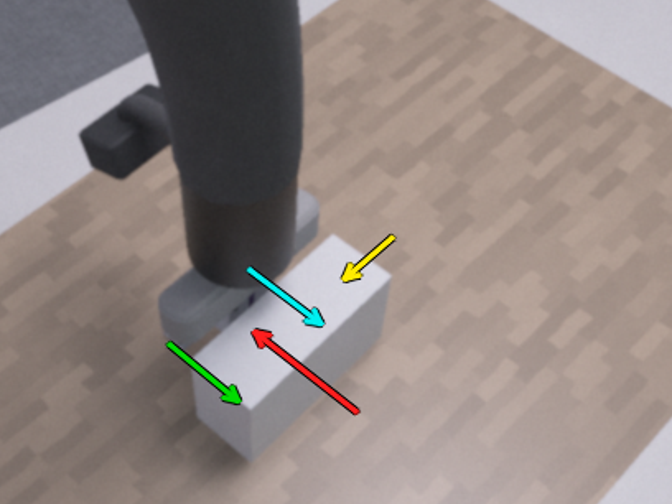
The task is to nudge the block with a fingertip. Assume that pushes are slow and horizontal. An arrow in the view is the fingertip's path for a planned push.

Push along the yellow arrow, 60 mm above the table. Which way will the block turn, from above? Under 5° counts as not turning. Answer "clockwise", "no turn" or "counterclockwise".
no turn
